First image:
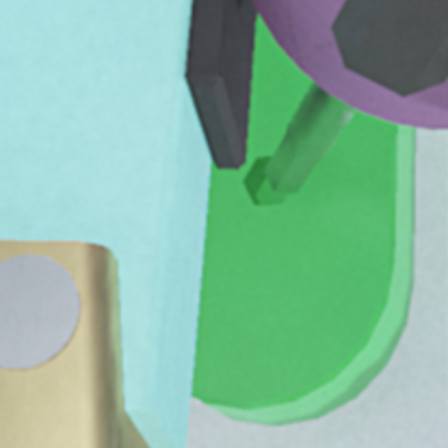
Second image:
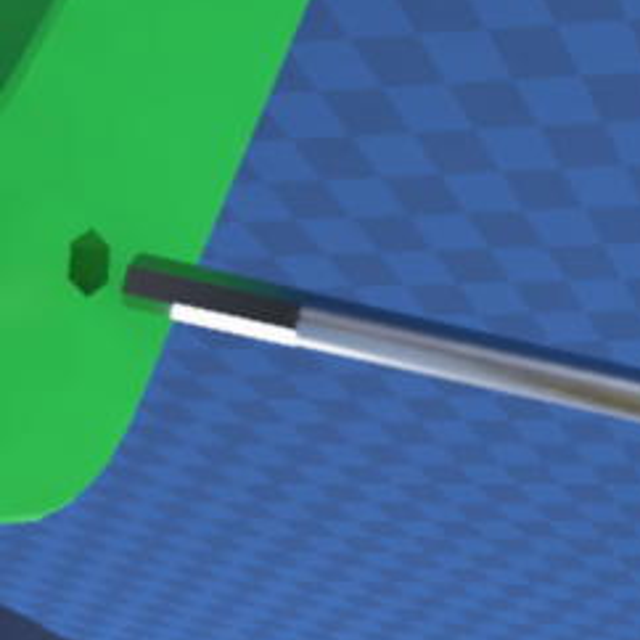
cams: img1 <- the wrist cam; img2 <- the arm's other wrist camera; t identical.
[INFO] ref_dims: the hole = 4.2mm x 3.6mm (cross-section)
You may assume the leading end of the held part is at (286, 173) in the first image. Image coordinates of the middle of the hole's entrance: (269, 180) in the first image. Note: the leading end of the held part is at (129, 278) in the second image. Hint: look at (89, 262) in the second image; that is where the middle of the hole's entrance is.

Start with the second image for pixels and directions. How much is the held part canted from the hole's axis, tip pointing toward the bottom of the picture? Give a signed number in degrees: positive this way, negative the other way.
-12
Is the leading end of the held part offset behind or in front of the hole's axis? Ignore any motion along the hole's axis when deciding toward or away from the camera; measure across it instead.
behind
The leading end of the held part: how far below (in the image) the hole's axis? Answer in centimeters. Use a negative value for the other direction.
0.1
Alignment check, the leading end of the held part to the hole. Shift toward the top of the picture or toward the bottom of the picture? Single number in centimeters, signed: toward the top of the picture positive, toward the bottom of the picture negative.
0.1
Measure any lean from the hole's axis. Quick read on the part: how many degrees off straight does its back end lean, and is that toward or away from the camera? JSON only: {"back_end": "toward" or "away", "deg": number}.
{"back_end": "away", "deg": 20}
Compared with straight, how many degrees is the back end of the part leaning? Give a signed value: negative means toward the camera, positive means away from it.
+20°
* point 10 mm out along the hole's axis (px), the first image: (234, 142)
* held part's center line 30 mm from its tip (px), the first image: (368, 39)
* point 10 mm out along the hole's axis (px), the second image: (251, 268)
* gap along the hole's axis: 0.2 cm
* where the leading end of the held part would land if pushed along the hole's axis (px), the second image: (104, 278)
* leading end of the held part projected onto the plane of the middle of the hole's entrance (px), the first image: (291, 179)
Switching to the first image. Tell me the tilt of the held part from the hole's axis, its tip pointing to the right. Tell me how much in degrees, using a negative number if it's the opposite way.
-23
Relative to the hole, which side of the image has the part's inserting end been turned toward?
Left
